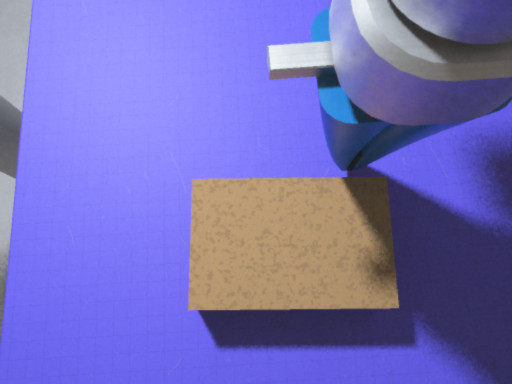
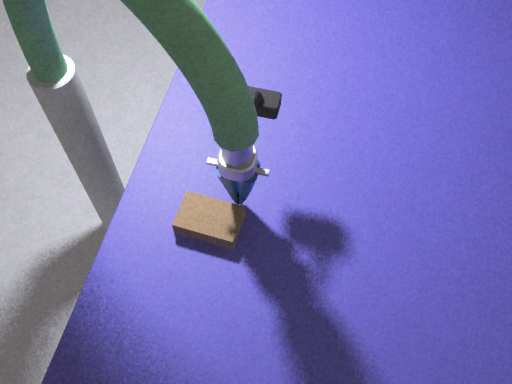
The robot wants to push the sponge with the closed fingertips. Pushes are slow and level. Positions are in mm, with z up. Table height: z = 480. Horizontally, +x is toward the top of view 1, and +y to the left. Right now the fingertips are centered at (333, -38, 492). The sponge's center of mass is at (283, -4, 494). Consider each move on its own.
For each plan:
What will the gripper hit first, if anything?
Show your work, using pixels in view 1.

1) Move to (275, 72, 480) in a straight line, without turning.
Path of the gripper's tip: (347, 157) to (152, 263)
Height above the table: 12 mm to 0 mm
After 15 mm, a finger hits the sponge at (315, 177).
Answer: The sponge

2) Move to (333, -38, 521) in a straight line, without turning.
Path of the gripper's tip: (347, 157) to (359, 138)
Height above the table: 12 mm to 41 mm
Nothing is in the way.
Answer: Nothing

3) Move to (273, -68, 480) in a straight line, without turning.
Path of the gripper's tip: (347, 157) to (403, 266)
Height above the table: 12 mm to 0 mm
After 9 mm, a finger hits the sponge at (348, 178).
Answer: The sponge

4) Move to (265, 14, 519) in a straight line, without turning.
Path of the gripper's tip: (347, 157) to (254, 277)
Height above the table: 12 mm to 39 mm
After 10 mm, a finger hits the sponge at (331, 178).
Answer: The sponge
